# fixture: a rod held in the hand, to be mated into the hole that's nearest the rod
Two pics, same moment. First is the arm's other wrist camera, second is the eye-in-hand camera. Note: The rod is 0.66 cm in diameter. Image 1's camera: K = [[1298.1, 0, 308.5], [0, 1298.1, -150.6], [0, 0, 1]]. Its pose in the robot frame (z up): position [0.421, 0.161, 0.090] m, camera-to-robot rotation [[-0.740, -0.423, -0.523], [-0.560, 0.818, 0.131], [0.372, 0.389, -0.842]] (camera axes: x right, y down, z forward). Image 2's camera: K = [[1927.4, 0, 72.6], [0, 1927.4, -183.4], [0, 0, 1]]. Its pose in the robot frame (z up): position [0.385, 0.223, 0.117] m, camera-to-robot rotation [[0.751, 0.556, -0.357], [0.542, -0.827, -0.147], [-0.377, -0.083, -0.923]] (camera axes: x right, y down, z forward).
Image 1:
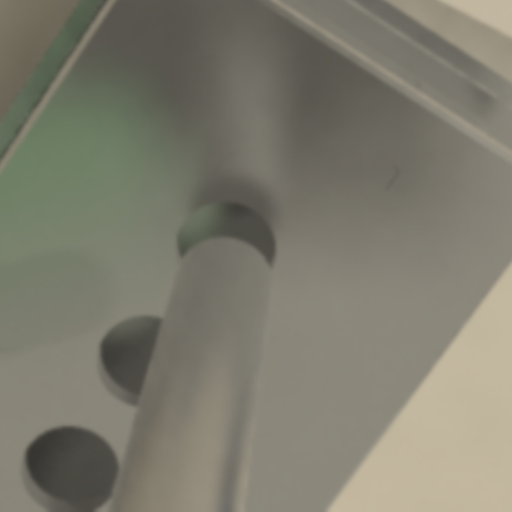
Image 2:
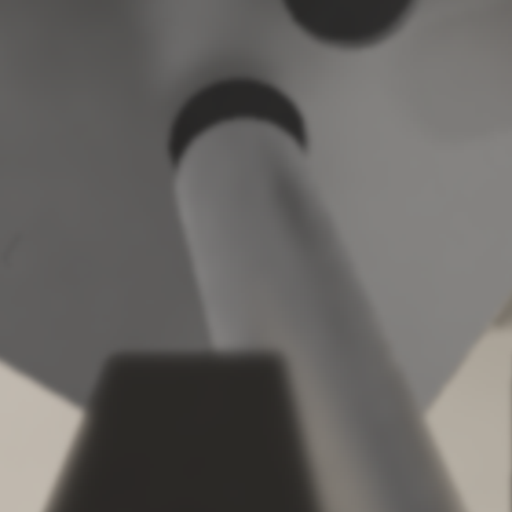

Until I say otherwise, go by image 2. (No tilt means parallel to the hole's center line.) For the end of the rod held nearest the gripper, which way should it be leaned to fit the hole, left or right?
left

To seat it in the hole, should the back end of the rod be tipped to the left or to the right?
left
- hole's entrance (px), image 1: [225, 249]
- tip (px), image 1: [224, 283]
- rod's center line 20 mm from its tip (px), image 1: [184, 473]
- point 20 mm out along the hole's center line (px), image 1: [202, 417]
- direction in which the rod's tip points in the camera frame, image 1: [0.04, -0.16, 0.99]
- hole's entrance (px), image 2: [239, 146]
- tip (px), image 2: [243, 183]
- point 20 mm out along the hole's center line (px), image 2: [280, 312]
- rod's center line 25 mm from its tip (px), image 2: [331, 434]
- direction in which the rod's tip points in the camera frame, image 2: [-0.04, -0.17, 0.98]
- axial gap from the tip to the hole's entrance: 5.0 mm
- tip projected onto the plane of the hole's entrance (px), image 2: [234, 148]
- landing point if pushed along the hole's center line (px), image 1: [228, 248]

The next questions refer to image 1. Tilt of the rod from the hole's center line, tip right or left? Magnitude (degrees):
right, 2 degrees

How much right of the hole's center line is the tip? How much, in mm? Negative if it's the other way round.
+0.2
